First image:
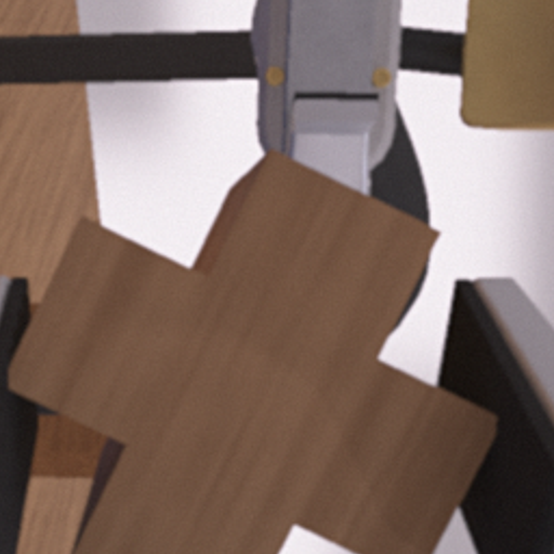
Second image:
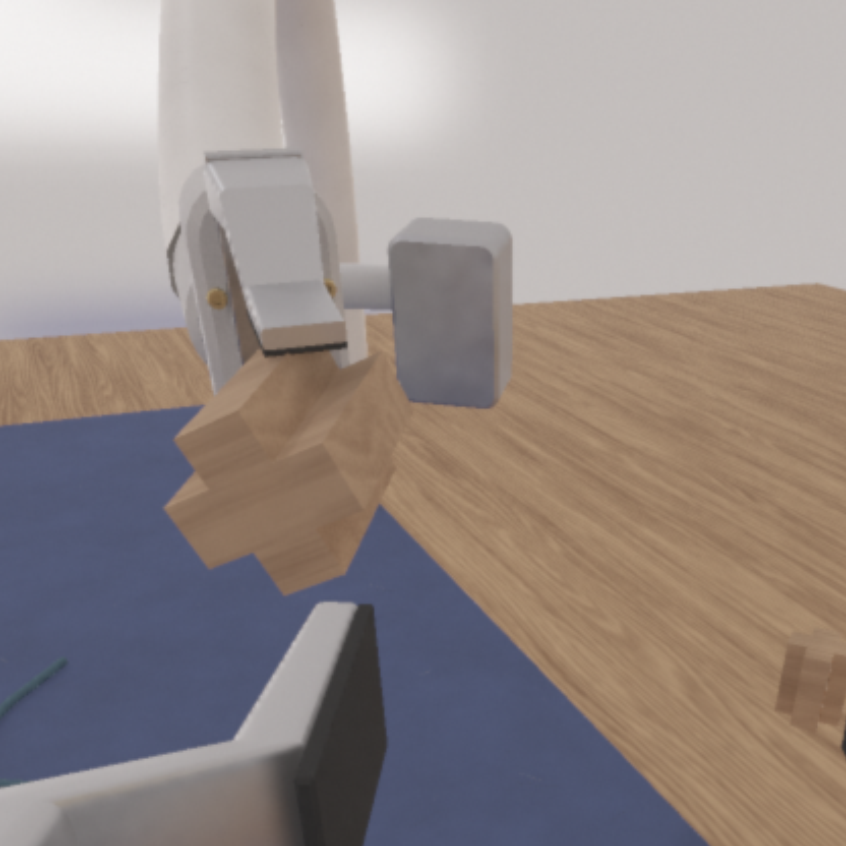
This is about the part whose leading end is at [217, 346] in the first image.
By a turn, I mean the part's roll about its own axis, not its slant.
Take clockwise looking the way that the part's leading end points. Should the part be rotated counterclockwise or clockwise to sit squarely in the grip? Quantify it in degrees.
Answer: 26° counterclockwise
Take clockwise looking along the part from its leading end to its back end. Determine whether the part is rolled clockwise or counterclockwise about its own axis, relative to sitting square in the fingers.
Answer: Counterclockwise
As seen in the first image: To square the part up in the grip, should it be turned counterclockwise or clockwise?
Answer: Counterclockwise
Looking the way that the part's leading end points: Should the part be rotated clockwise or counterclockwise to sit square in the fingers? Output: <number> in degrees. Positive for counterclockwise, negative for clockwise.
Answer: 26
